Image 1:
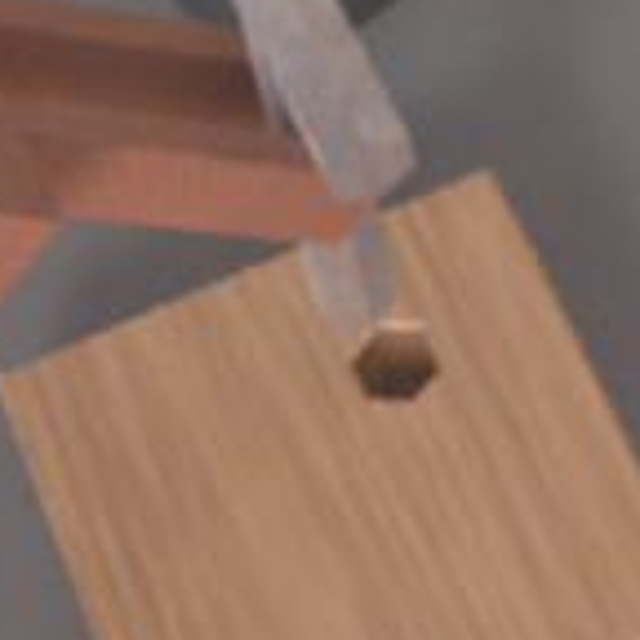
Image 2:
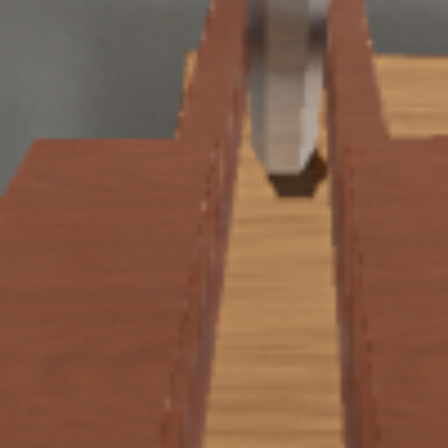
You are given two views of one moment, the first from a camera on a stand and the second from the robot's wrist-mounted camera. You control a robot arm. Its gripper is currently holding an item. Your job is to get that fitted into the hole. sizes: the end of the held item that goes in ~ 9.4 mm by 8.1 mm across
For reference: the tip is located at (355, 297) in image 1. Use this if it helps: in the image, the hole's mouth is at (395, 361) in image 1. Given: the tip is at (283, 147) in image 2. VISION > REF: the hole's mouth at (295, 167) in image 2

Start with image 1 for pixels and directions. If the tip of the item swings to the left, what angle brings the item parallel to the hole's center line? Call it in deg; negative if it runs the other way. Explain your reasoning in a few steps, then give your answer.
Tip at (355, 297)
50 mm back along its center line: (297, 56)
If it were straight, that would be at (296, 51)
The difference has a component of 0.3 px to the left
At about 10.24 px/mm, that's 0.3 / 10.24 = 0.0 mm
Its rear end leans asin(0.0 / 50) = 0° that way
=> 0

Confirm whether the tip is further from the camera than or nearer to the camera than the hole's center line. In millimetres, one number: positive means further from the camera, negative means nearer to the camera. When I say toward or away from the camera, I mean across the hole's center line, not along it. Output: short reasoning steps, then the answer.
Image 1: tip at (355, 297), hole at (395, 361)
Image 2: tip at (283, 147), hole at (295, 167)
Let g be the gap along the axis, d the offset away from image 1's camera, and s the offset to the right in image 1
s ≈ -2.6 mm
In image 1 it looks 7.6 mm out along the axis: 0.47 g + 0.88 d + 0.01 s = 7.6
In image 2 it looks -1.8 mm across the axis (right is positive): -0.98 d + 0.21 s = -1.8
Solving: g = 13.8 mm, d = 1.3 mm
=> 1.3
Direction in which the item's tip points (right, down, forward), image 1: [0.10, 0.62, 0.77]
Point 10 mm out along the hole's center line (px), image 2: (296, 142)
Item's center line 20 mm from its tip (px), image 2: (285, 88)
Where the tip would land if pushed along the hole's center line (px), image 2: (283, 182)
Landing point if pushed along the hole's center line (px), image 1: (370, 356)

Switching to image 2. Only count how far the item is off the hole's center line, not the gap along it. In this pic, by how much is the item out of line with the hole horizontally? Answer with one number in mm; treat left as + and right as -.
+1.8 mm

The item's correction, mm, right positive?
1.8 mm
